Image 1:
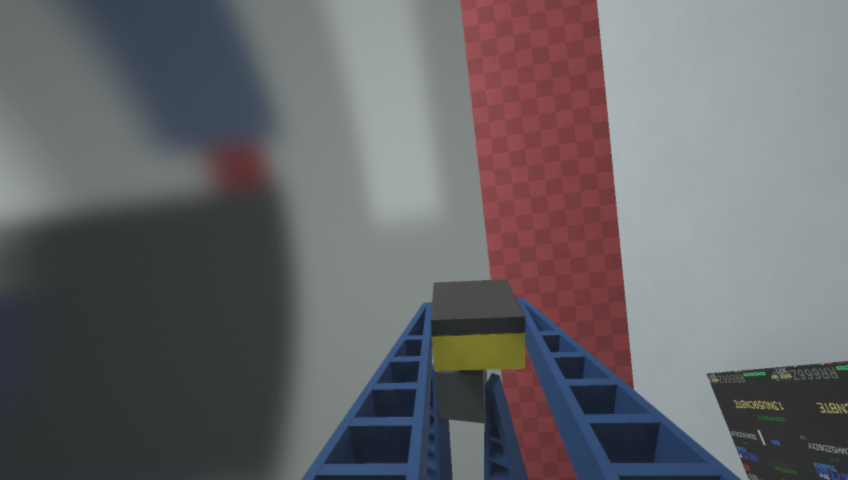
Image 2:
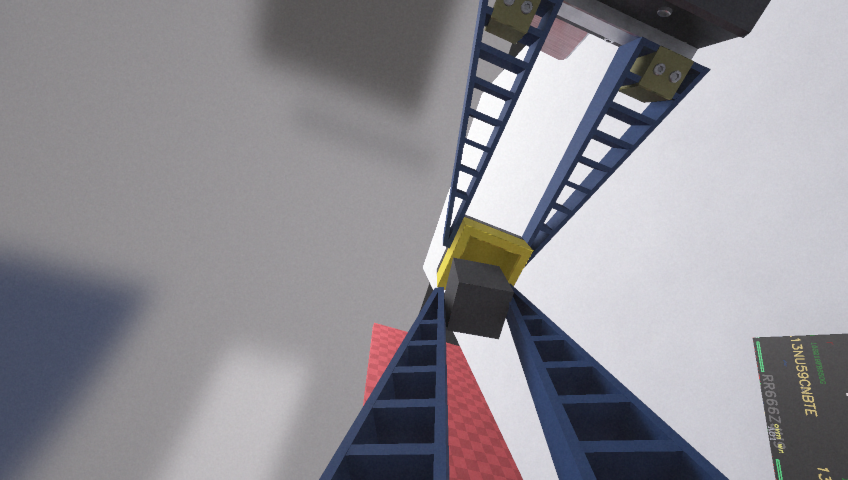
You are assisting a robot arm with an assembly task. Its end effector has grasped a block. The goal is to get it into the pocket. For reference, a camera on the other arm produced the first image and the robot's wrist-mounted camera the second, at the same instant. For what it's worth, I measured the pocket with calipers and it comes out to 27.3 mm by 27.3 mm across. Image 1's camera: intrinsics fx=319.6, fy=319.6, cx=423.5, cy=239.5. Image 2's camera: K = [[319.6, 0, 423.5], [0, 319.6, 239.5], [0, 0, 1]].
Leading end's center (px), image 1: [461, 359]
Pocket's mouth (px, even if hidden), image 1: [475, 344]
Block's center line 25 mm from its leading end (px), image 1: [464, 400]
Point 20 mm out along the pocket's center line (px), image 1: [476, 379]
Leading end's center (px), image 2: [470, 282]
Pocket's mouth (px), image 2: [484, 269]
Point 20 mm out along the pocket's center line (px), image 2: [490, 287]
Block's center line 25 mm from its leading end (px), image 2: [478, 309]
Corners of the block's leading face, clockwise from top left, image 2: [453, 257], [499, 266], [487, 306], [443, 299]
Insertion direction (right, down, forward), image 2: [0.03, -0.32, 0.95]
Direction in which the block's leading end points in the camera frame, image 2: [0.00, -0.31, 0.95]
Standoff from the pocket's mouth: 11.4 mm
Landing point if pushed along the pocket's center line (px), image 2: [468, 273]
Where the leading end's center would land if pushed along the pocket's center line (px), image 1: [460, 339]

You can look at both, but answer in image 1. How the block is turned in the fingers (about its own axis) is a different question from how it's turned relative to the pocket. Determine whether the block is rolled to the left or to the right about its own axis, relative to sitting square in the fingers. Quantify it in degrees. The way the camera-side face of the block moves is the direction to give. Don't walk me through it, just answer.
Right, 16°

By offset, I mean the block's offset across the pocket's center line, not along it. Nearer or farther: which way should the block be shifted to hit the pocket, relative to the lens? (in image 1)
Nearer

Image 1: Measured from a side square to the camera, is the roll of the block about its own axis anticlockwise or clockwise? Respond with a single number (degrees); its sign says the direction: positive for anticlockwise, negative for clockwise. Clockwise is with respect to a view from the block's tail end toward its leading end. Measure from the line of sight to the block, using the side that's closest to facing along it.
10

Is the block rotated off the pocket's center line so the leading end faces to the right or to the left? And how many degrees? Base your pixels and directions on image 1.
Left, 1°

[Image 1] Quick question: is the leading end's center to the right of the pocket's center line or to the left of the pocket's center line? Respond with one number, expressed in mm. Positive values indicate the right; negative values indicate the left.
-7.0

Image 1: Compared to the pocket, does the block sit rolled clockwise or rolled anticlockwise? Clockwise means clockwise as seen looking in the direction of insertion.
Anticlockwise

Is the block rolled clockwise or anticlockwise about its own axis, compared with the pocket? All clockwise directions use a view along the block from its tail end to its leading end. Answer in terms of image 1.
Anticlockwise

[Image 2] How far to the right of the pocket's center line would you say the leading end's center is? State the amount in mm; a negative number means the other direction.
-8.4

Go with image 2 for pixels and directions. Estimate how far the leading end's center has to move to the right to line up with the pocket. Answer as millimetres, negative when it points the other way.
8.4
